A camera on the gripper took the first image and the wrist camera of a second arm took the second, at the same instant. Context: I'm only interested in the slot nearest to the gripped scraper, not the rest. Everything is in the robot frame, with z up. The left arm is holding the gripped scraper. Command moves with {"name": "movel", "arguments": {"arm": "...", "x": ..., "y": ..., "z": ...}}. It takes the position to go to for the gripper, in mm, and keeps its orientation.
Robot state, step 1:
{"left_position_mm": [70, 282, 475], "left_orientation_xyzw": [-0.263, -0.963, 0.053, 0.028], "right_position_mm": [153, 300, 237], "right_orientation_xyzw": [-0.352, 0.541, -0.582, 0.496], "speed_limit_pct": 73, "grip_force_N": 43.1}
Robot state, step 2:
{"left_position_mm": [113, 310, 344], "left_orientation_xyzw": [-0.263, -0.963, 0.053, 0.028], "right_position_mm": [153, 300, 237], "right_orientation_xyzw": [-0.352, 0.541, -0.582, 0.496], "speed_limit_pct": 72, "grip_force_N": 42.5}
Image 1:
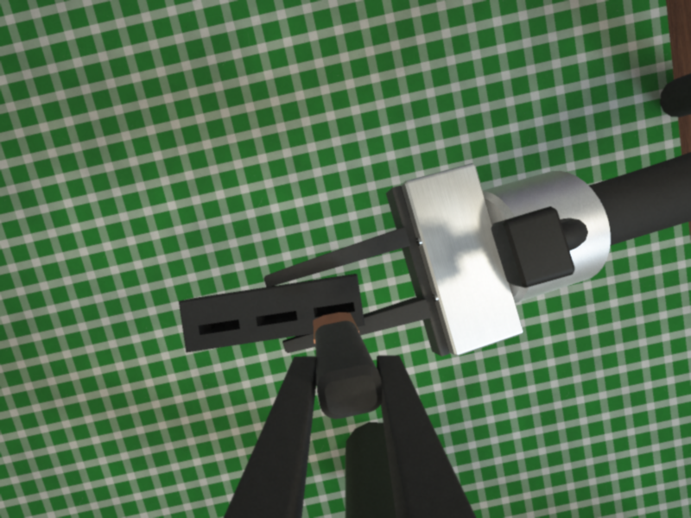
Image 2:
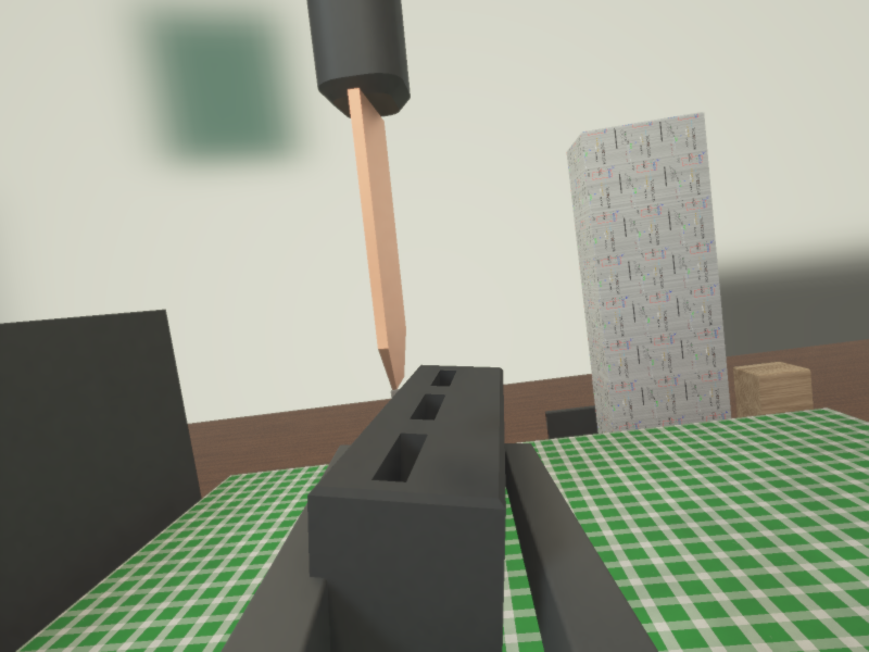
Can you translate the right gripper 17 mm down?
{"name": "movel", "arguments": {"arm": "right", "x": 153, "y": 300, "z": 220}}
